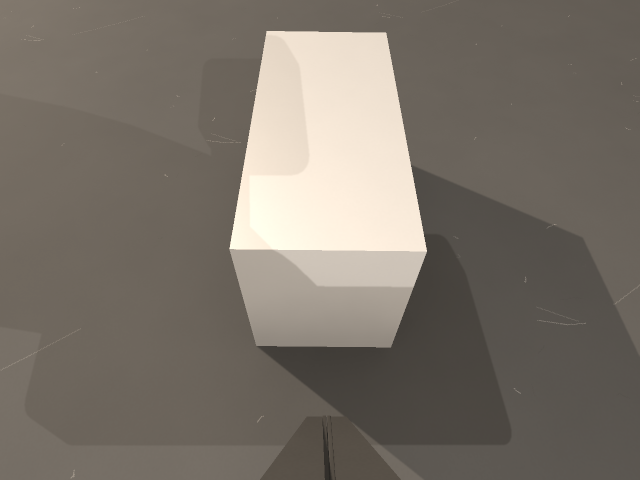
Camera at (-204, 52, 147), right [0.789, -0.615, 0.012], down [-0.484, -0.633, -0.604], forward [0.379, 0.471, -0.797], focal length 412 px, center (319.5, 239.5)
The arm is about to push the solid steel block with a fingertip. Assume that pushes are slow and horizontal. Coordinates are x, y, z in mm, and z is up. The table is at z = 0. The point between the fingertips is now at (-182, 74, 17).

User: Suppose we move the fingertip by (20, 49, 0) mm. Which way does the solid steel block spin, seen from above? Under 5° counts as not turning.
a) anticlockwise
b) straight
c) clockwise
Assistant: c

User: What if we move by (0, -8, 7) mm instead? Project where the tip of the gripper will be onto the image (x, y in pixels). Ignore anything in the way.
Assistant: (346, 441)

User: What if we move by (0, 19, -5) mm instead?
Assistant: (290, 377)

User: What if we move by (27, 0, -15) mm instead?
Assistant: (386, 382)

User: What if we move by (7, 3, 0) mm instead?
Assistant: (337, 399)
